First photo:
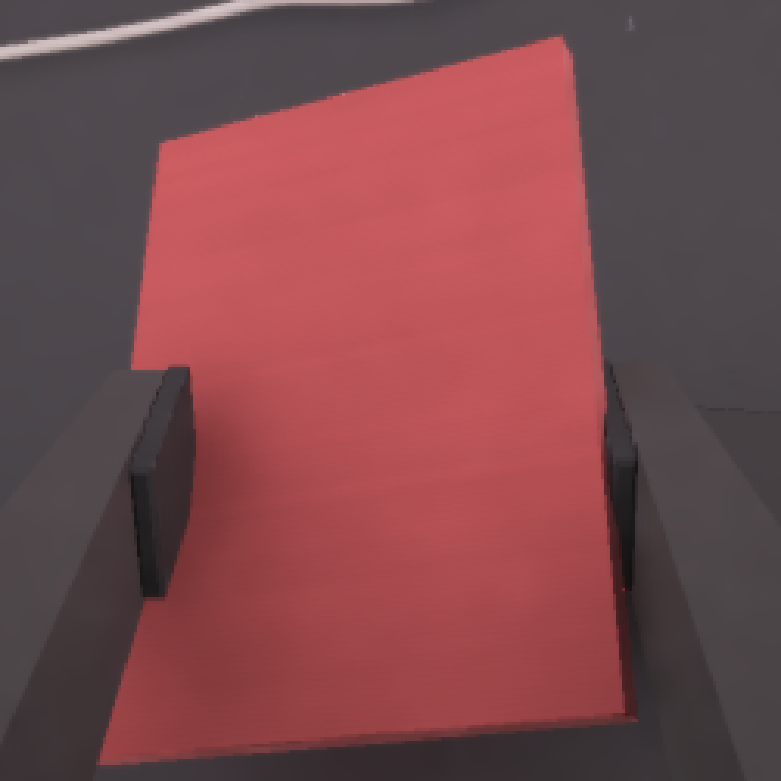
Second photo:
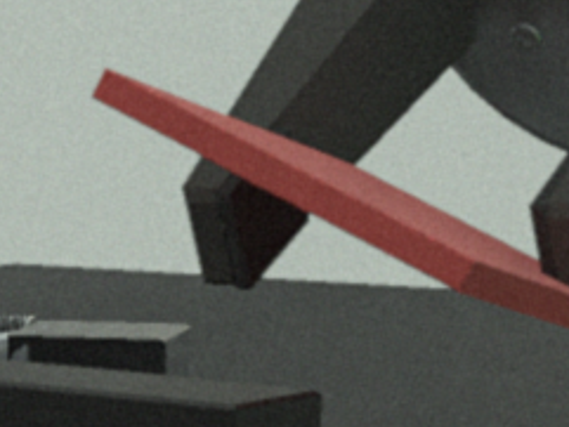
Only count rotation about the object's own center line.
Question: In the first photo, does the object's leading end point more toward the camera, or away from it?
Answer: away
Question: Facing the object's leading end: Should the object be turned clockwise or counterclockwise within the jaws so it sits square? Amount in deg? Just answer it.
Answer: counterclockwise, 22°
